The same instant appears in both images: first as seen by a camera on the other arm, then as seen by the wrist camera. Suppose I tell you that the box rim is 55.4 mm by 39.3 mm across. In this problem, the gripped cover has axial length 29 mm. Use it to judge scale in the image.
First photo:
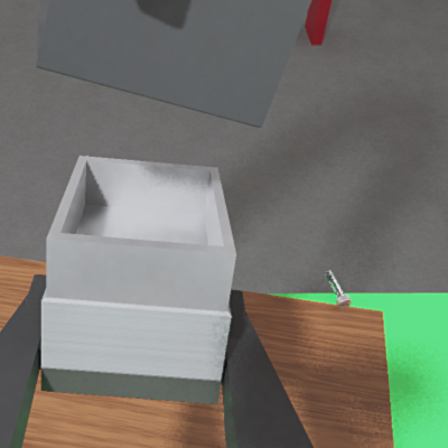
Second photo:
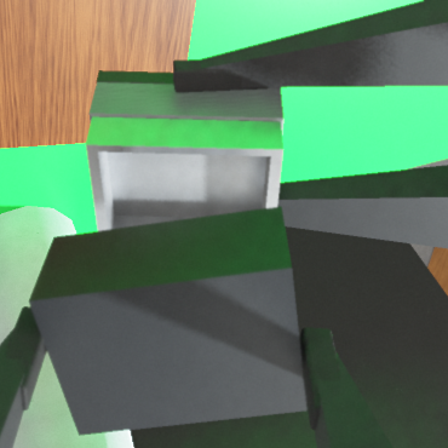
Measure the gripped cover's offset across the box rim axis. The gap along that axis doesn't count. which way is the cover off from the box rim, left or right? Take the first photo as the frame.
left
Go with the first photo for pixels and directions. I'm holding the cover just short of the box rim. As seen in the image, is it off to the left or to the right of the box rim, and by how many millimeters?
To the left, 4.9 mm
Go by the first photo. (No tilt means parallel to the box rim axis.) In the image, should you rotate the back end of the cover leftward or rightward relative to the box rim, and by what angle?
Leftward, 12°
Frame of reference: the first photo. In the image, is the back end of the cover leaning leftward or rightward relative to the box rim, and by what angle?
Rightward, 12°
